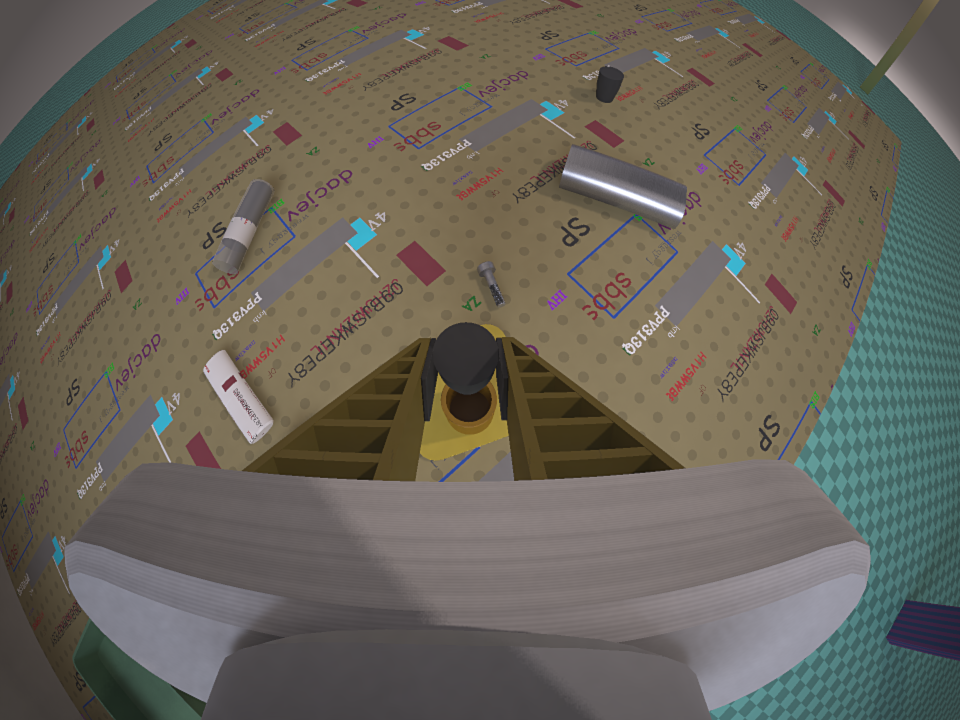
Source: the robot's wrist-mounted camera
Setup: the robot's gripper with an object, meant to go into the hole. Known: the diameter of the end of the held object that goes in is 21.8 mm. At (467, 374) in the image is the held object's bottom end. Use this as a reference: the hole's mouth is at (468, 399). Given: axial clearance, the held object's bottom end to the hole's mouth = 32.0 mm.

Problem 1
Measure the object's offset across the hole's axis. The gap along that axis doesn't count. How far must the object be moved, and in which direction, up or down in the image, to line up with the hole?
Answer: 4.5 mm down

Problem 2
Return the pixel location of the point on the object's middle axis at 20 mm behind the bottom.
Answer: (466, 361)

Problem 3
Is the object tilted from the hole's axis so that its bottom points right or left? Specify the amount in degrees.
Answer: 0 deg

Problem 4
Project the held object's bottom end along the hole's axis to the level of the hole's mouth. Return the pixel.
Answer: (468, 390)

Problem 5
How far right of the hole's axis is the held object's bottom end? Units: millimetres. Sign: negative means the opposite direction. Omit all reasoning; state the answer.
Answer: -0.1

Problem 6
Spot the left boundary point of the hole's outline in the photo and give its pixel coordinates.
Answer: (445, 399)

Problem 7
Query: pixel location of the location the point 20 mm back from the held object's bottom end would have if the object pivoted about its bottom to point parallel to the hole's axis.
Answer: (466, 361)
